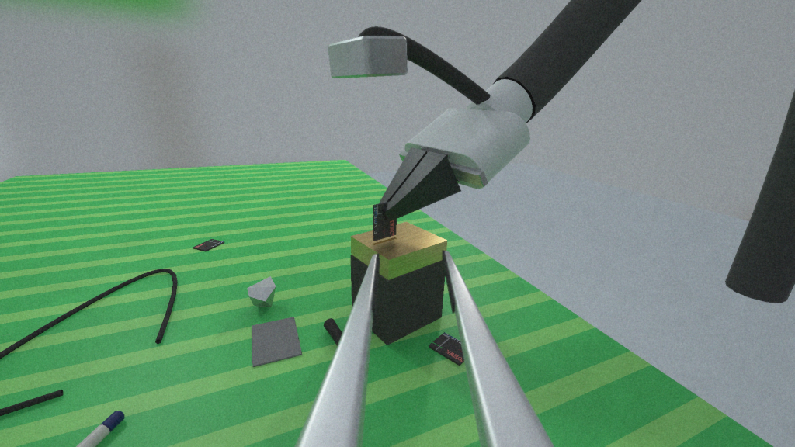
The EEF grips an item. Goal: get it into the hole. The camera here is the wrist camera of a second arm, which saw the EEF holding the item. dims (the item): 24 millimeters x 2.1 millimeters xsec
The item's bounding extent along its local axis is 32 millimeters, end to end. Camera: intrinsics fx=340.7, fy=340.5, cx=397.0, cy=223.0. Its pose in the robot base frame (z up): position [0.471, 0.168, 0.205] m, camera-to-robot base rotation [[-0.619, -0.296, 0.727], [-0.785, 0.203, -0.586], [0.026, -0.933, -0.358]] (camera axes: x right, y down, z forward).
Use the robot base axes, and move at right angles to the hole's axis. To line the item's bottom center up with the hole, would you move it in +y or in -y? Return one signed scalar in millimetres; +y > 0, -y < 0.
0.0
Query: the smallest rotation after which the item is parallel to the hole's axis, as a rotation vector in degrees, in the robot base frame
[0, 0, 0]
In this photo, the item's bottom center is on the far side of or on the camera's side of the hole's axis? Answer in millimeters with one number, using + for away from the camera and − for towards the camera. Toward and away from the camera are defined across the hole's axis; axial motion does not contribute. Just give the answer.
0.1
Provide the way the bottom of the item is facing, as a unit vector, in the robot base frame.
[0.00, 0.00, -1.00]
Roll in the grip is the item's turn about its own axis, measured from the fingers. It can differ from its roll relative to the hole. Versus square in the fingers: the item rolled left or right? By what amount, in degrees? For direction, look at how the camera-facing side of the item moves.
4.6° right
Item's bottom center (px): (384, 237)
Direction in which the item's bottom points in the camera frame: [-0.02, 0.93, 0.36]
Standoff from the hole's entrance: 3.3 mm
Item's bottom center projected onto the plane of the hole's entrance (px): (384, 241)
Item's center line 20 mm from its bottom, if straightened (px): (385, 216)
